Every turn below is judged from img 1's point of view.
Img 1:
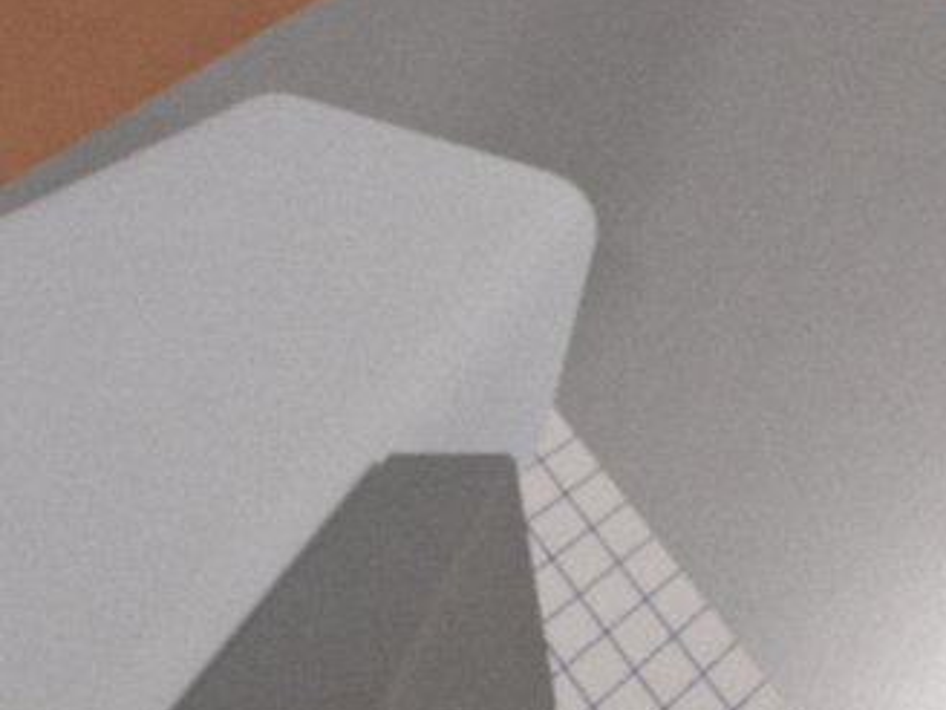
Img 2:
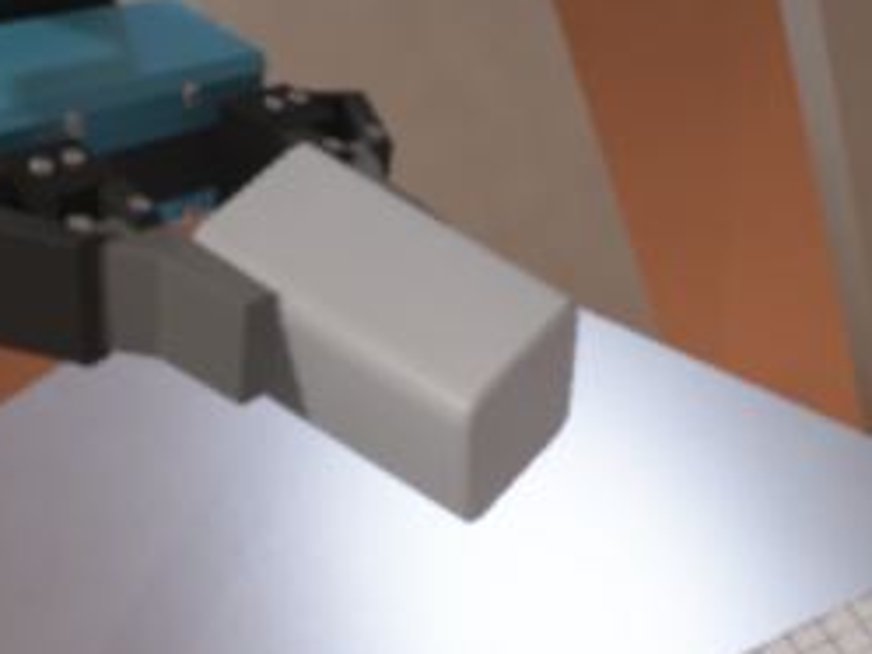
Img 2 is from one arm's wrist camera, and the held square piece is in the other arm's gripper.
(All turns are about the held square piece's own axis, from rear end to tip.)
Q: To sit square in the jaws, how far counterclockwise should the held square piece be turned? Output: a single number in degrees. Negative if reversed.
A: 19
